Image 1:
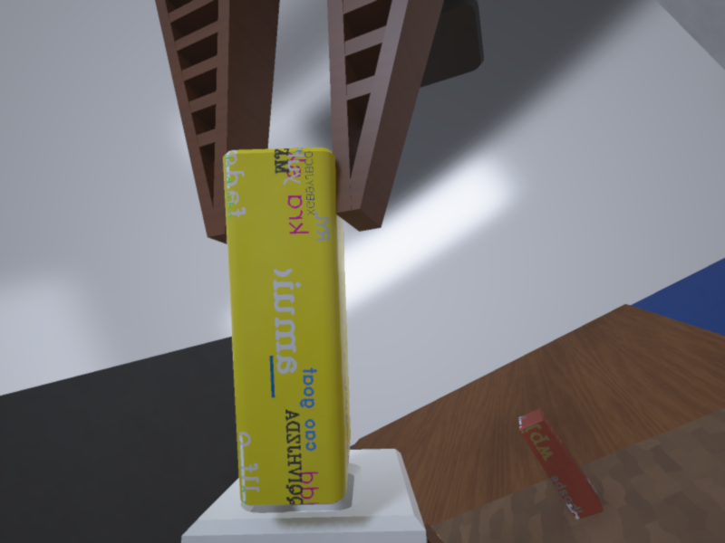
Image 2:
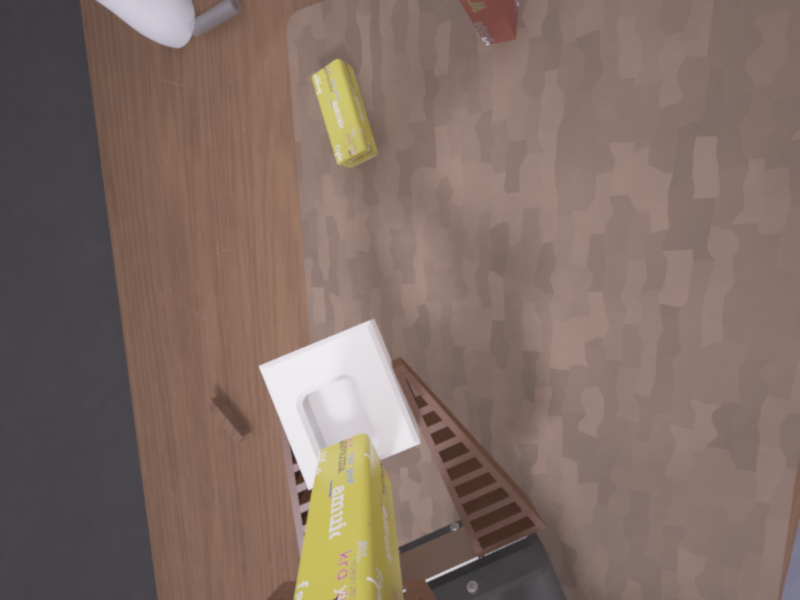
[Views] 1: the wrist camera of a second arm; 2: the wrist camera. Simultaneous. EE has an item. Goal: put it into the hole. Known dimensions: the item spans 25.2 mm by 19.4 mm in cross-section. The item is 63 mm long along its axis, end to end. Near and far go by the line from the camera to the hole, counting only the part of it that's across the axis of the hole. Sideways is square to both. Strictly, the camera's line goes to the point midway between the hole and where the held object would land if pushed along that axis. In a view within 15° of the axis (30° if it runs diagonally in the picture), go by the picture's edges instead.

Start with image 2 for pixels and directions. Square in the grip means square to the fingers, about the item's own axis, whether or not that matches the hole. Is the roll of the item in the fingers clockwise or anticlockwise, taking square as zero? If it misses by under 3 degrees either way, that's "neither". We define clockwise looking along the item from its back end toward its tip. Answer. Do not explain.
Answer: Anticlockwise

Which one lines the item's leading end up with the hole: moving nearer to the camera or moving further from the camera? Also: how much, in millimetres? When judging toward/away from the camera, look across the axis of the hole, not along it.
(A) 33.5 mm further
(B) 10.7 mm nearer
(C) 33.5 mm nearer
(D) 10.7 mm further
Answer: B

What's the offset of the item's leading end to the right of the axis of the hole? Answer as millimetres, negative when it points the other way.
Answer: 12.0

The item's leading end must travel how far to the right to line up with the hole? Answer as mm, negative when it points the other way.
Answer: -12.0

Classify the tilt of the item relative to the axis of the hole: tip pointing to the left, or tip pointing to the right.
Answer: Left

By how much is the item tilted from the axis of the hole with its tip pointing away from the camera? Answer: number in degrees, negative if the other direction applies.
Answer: -12

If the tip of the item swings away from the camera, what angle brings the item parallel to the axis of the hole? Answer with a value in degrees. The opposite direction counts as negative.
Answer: 12
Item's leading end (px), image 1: (303, 465)
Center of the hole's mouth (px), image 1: (308, 483)
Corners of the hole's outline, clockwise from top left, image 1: (277, 466), (354, 464), (350, 506), (244, 509)
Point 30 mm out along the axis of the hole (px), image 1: (309, 359)
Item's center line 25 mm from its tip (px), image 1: (298, 348)
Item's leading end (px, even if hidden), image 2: (355, 467)
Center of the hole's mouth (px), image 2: (338, 421)
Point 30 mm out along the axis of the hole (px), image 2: (323, 449)
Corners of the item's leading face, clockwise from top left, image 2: (318, 451), (365, 432), (389, 483), (345, 502)
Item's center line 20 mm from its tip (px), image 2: (354, 509)
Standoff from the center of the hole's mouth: 8.7 mm
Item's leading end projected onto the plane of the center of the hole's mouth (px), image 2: (357, 458)
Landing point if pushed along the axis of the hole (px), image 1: (302, 511)

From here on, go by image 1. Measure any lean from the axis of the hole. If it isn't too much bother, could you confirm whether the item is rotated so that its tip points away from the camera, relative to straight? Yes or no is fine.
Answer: Yes

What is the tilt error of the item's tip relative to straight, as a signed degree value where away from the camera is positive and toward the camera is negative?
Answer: +15°
